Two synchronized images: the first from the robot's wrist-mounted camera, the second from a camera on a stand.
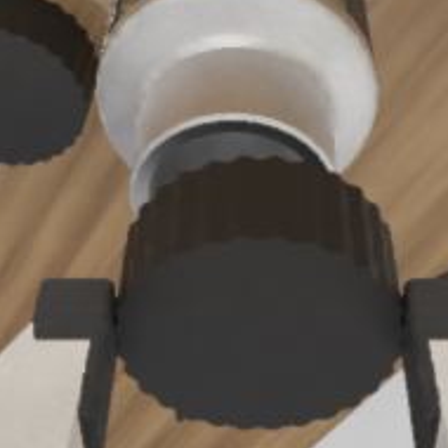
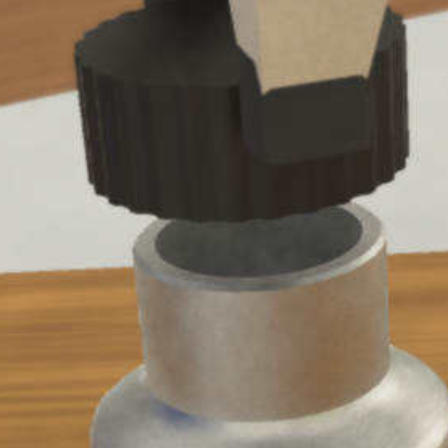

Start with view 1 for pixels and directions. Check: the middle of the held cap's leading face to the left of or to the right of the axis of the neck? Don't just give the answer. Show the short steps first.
Leading end at (259, 259), neck at (234, 200)
Gap along the axis ≈ 11.6 mm
Pushed straight on, it lands at (259, 208)
Its miss has a component of 25.2 px to the right
Scale that way ≈ 6.26 px/mm
Offset = 25.2 / 6.26 = 4.0 mm
Answer: Right
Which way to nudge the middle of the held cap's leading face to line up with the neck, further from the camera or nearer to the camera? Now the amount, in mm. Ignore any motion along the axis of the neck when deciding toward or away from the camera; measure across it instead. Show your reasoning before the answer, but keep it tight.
View 1: leading end at (259, 259), neck at (234, 200)
View 2: leading end at (248, 162), neck at (258, 235)
Let g be the gap along the axis, d the offset away from view 1's camera, and s the offset to the right in view 1
s ≈ 4.0 mm
In view 1 it looks 8.8 mm out along the axis: 0.66 g + 0.75 d - 0.01 s = 8.8
In view 2 it looks 9.2 mm out along the axis: 0.93 g - 0.08 d - 0.36 s = 9.2
Solving: g = 11.6 mm, d = 1.6 mm
Answer: Nearer, 1.6 mm
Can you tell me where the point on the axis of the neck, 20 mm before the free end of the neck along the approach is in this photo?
(231, 293)
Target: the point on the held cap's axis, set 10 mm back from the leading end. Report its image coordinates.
(259, 309)
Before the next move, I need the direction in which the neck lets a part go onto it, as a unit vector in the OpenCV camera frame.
[0.00, -0.64, 0.77]
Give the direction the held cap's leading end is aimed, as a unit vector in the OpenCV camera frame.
[0.00, -0.64, 0.77]
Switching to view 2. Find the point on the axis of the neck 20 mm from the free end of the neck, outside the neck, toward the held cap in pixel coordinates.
(247, 86)
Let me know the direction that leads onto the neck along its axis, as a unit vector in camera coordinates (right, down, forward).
[0.08, 0.85, 0.52]
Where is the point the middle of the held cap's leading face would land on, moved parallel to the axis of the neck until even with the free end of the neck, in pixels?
(254, 248)
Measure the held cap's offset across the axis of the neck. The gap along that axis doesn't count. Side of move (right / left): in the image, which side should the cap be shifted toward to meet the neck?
Right
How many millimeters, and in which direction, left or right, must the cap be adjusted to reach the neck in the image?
0.6 mm, right
